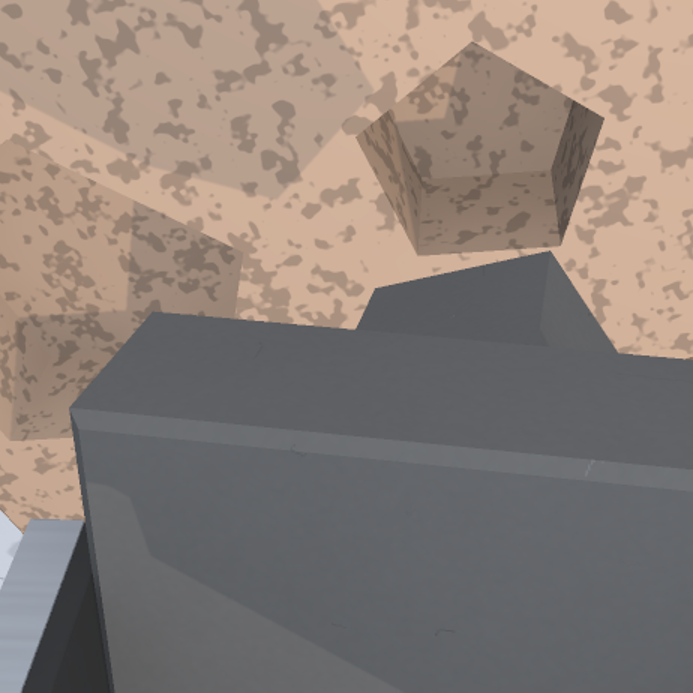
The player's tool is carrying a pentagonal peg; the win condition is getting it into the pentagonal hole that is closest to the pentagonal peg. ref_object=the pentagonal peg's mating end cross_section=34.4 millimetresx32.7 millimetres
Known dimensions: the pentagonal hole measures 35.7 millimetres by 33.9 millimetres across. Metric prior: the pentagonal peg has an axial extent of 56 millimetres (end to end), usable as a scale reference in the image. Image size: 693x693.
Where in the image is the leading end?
(493, 378)
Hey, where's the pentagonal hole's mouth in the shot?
(482, 163)
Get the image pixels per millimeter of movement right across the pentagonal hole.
6.9
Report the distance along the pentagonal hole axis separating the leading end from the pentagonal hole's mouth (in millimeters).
40.3 mm
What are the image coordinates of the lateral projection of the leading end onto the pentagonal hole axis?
(486, 329)
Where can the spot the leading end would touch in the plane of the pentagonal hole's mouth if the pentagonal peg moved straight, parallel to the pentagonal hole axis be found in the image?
(487, 208)
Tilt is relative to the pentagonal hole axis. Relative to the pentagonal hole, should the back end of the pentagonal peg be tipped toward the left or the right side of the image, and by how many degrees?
Toward the right side, 7 degrees
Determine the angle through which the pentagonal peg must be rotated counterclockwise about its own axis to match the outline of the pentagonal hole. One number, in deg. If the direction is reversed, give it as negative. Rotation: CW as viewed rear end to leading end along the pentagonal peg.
24
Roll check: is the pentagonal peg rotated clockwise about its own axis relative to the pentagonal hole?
Yes
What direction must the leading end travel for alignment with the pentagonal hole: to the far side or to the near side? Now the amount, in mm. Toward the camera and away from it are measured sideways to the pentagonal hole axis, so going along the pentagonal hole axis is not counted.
Near side, 7.5 mm
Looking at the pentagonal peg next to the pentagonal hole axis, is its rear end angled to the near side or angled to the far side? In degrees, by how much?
Near side, 11°
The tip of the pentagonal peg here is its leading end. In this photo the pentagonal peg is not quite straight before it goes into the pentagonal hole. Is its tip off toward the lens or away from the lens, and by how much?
Away from the lens, 11°
